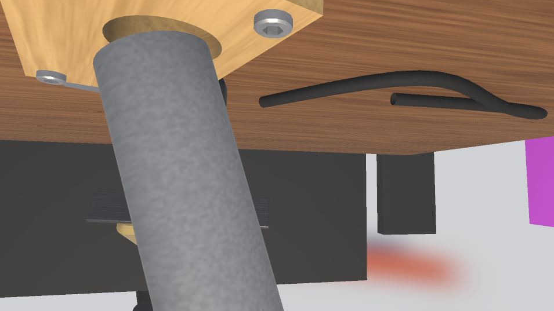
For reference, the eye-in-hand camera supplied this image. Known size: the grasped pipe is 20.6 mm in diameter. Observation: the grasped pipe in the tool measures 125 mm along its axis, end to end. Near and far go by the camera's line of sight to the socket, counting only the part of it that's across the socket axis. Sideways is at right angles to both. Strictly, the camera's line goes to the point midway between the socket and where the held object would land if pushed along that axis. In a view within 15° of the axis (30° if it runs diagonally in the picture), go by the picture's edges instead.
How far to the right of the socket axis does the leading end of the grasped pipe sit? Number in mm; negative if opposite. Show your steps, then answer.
Tip at [155, 60], socket at [165, 44]
Gap along the axis ≈ 3.2 mm
Pushed straight in, it lands at [156, 43]
Its miss has a component of 9.6 px to the left
Scale that way ≈ 5.74 px/mm
Offset = 9.6 / 5.74 = 1.7 mm
Answer: -1.7
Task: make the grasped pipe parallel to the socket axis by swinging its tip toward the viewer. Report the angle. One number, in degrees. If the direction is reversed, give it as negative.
7
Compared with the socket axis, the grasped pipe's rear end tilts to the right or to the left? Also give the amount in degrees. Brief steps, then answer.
Tip at [155, 60]
30 mm back along its center line: [196, 216]
If it were straight, that would be at [145, 223]
The difference has a component of 49.4 px to the right
At about 5.91 px/mm, that's 49.4 / 5.91 = 8.4 mm
Its rear end leans asin(8.4 / 30) = 16° that way, so its tip points to the left
Answer: Right, 16°
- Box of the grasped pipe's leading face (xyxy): [92, 30, 209, 83]
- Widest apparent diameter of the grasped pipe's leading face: 117 px
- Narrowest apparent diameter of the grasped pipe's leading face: 51 px
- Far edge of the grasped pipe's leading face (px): [156, 82]
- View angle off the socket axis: 68°
